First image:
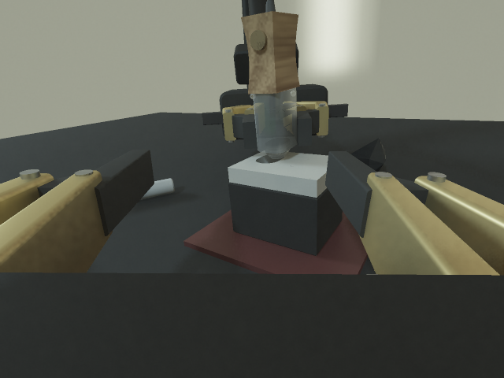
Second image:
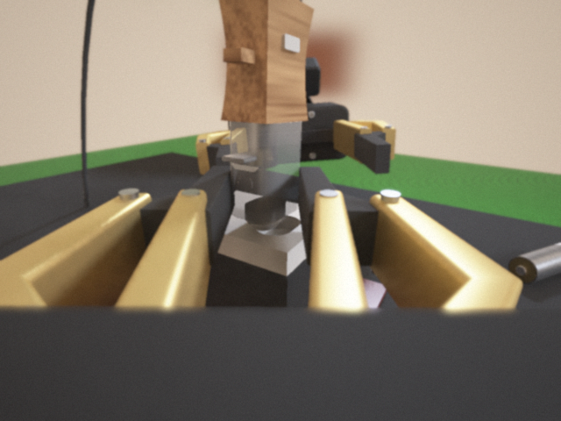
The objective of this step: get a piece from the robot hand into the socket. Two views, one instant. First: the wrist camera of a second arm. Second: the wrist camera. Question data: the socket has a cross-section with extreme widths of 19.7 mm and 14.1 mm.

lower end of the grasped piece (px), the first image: (278,156)
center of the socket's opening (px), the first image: (270,158)
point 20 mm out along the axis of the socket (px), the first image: (268,124)
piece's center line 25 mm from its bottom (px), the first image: (276,114)
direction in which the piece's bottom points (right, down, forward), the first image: [0.09, 0.90, 0.42]
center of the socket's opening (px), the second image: (278,224)
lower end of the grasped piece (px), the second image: (265,225)
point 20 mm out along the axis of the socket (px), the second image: (279,173)
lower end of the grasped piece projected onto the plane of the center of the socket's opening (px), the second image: (265,227)
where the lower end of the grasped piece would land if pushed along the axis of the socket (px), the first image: (278,157)
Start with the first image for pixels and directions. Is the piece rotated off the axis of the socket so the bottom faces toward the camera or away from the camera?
away
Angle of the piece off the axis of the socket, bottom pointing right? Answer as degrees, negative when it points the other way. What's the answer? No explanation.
+1
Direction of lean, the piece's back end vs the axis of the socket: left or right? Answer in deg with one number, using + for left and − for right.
+1
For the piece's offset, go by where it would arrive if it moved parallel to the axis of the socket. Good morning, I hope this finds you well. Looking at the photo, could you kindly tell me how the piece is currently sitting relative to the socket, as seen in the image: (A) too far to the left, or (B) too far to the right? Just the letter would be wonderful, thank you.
B
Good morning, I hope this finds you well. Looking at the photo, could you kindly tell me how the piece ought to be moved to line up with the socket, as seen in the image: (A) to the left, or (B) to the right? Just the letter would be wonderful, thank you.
A
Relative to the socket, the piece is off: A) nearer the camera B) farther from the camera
B
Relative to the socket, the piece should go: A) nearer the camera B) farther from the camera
A
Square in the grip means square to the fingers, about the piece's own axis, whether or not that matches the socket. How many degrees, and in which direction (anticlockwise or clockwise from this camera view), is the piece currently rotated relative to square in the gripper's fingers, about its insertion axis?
31°, clockwise
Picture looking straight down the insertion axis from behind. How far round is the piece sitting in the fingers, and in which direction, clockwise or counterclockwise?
31° clockwise
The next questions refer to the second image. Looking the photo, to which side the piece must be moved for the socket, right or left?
Right
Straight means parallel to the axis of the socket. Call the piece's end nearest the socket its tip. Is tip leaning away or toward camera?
toward
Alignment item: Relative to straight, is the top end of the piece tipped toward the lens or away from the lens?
The top end is tipped 3° away from the lens.
